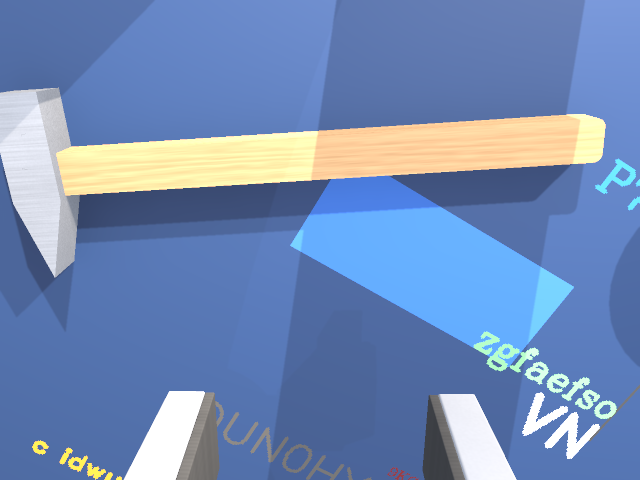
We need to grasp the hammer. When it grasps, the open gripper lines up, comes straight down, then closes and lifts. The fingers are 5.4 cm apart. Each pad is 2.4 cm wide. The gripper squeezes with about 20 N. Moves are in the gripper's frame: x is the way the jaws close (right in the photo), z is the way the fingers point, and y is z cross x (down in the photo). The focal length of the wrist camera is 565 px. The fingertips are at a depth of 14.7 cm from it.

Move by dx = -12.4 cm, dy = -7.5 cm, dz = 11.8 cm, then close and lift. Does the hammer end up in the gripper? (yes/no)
yes
